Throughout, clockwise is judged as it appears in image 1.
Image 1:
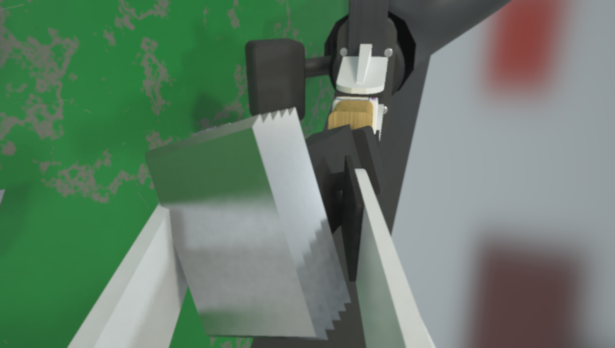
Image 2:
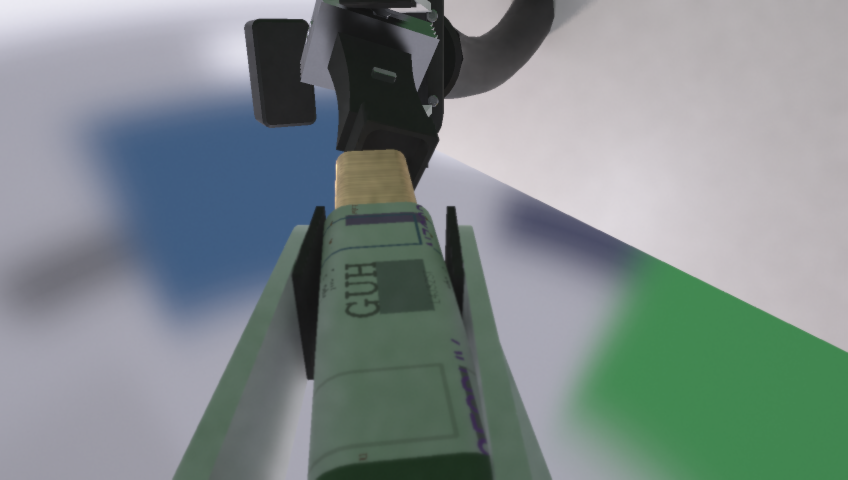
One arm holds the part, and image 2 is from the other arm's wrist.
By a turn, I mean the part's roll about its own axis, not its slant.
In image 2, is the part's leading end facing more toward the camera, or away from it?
Toward

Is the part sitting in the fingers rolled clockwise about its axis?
No
